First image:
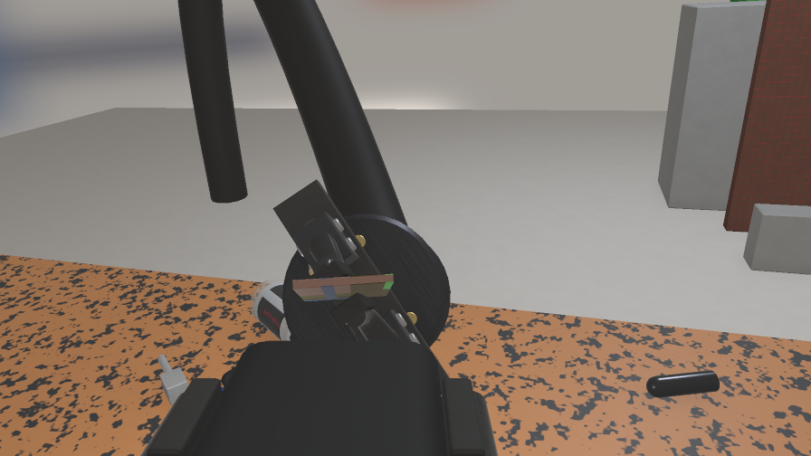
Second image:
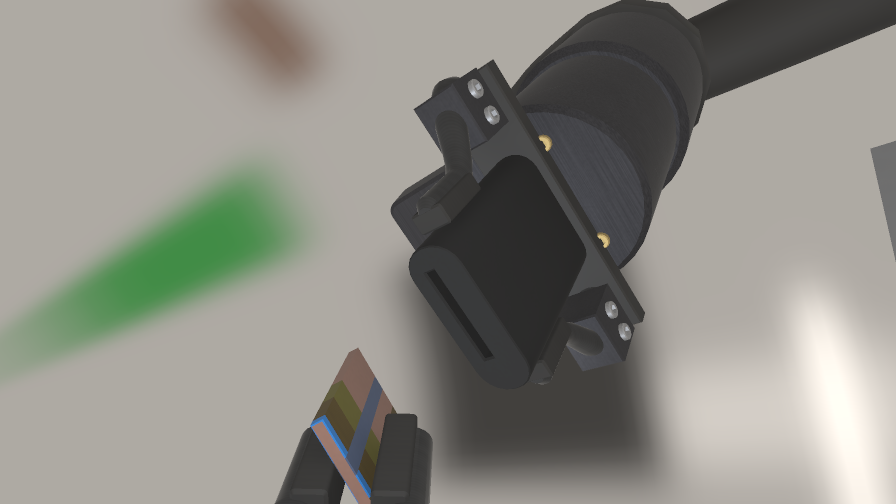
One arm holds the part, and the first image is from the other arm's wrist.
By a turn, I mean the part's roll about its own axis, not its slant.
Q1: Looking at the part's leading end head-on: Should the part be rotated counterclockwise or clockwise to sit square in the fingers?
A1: counterclockwise
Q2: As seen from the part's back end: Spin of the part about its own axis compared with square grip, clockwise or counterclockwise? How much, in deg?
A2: counterclockwise, 30°
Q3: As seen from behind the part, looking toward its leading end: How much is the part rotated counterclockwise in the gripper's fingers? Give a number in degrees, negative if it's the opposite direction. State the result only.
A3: 30
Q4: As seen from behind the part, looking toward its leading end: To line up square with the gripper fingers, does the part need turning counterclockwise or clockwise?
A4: clockwise
